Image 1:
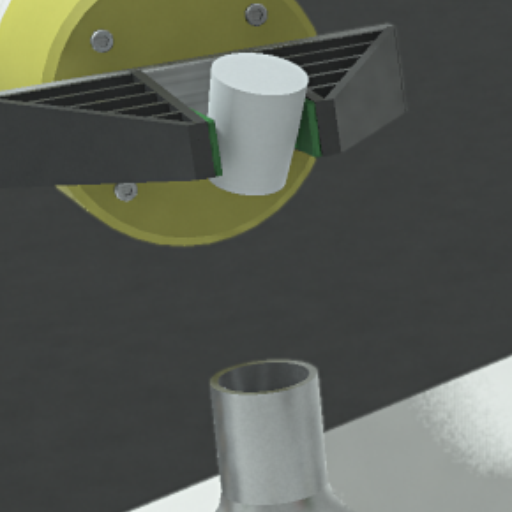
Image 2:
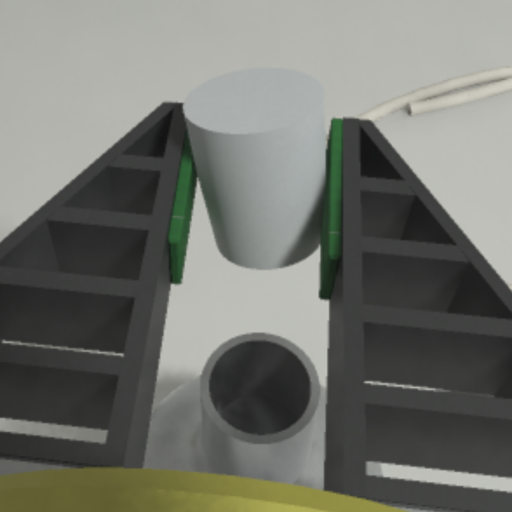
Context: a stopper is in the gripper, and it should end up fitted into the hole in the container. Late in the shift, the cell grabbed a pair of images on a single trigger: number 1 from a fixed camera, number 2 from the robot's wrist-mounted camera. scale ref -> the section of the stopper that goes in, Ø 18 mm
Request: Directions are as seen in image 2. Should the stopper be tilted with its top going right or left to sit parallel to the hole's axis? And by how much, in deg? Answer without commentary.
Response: 8° right
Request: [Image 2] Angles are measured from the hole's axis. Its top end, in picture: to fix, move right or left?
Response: right
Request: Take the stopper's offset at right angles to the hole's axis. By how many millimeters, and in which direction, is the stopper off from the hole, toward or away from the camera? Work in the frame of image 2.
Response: 2.1 mm away from the camera
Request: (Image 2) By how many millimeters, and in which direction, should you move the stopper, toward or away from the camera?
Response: 2.1 mm toward the camera
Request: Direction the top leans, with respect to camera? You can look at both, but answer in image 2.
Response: Away from the camera.
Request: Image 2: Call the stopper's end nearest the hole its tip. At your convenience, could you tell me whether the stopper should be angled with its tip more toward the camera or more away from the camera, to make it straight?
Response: Away
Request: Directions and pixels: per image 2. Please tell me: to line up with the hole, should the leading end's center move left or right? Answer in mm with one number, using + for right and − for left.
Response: -0.1
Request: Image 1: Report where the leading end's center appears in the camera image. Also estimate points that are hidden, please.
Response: (245, 176)
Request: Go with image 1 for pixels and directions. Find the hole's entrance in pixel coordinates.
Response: (263, 376)
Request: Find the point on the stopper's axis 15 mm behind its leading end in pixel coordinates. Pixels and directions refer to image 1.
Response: (255, 109)
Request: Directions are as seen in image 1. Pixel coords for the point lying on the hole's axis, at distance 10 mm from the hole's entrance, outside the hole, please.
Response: (259, 330)
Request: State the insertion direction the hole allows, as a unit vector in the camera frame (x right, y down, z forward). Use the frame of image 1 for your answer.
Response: [0.06, 0.96, 0.29]
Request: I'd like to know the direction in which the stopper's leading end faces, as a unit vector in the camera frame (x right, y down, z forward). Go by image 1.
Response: [-0.18, 0.87, 0.47]
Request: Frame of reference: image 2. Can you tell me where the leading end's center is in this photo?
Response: (269, 235)
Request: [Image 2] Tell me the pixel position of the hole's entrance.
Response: (259, 385)
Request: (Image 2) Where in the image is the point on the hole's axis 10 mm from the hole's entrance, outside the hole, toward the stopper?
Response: (261, 358)
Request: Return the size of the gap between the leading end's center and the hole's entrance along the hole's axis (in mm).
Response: 43.1
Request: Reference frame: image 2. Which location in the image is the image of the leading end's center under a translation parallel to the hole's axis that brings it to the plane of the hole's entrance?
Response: (261, 375)
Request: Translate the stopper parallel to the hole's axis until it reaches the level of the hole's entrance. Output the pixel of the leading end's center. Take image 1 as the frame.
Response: (266, 379)
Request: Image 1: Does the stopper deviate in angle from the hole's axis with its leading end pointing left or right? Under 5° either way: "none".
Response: left
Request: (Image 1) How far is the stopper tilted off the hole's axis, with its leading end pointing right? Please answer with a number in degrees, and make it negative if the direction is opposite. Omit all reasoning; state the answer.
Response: -12
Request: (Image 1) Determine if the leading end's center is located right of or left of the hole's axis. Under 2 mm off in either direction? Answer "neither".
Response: neither
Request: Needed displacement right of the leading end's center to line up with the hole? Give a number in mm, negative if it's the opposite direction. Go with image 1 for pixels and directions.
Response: -0.5
